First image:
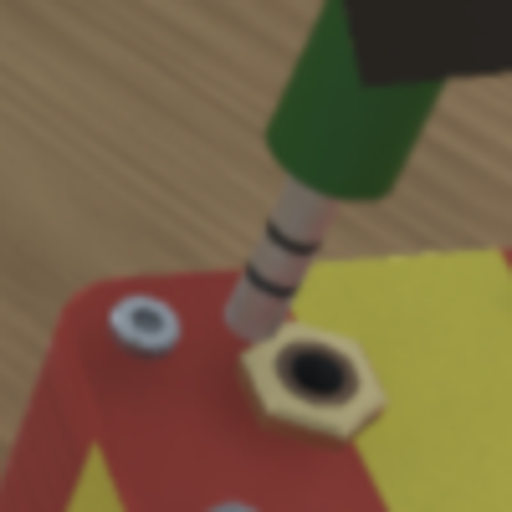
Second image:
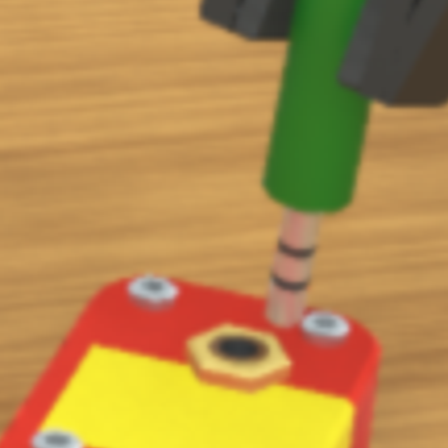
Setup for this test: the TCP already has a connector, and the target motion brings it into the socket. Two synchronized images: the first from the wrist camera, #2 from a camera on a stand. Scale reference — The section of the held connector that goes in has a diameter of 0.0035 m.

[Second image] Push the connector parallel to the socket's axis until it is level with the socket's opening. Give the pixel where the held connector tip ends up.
[280, 334]
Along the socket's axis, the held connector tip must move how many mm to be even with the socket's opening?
1.6 mm
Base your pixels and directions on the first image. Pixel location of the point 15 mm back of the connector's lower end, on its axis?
[337, 143]
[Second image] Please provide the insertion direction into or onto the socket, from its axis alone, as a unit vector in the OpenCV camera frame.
[-0.11, 0.95, 0.28]
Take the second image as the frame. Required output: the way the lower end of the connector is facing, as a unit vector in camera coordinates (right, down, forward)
[-0.16, 0.91, 0.39]
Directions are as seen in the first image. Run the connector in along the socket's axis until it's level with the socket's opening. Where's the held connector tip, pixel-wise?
[241, 344]
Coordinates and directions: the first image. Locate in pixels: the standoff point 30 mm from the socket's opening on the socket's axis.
[488, 17]
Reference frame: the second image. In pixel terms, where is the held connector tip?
[282, 319]
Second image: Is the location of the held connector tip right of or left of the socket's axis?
right
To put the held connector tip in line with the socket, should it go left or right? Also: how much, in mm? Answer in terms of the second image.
left, 3.6 mm
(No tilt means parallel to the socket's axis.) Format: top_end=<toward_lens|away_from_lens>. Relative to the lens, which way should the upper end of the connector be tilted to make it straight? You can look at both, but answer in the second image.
top_end=away_from_lens
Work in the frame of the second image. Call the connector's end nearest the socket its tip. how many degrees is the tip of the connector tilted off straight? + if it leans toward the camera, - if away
-6°
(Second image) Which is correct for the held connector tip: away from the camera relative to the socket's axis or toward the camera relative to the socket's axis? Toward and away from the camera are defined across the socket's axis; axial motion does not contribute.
away
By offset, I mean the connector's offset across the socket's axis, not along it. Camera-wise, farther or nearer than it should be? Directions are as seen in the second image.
Farther
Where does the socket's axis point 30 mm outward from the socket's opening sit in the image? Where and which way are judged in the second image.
[273, 42]
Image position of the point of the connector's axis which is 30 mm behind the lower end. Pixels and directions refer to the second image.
[337, 34]
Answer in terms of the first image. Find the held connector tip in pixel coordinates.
[248, 328]
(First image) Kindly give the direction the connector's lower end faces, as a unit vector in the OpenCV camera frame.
[-0.38, 0.81, 0.44]
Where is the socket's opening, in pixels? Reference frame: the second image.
[238, 348]
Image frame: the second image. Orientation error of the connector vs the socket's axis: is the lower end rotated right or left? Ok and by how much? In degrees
left, 4°
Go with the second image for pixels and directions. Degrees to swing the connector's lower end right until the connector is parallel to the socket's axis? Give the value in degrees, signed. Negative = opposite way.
4
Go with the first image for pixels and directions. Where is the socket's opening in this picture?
[317, 373]
